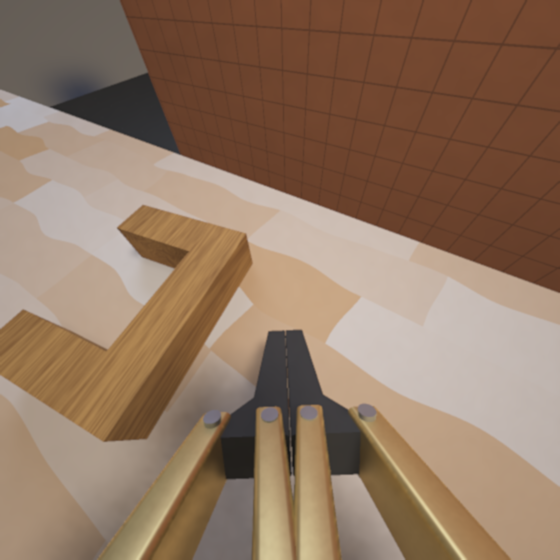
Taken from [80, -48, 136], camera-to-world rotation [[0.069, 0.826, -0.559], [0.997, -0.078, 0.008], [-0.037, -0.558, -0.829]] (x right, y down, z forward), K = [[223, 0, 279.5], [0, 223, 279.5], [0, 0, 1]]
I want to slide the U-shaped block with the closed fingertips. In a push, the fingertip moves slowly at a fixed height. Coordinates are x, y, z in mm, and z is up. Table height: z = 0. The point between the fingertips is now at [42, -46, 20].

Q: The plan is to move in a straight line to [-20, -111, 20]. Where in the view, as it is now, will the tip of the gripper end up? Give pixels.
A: [183, 260]

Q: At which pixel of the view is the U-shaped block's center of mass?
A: [155, 302]

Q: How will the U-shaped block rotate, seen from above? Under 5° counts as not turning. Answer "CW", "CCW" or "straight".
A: CCW
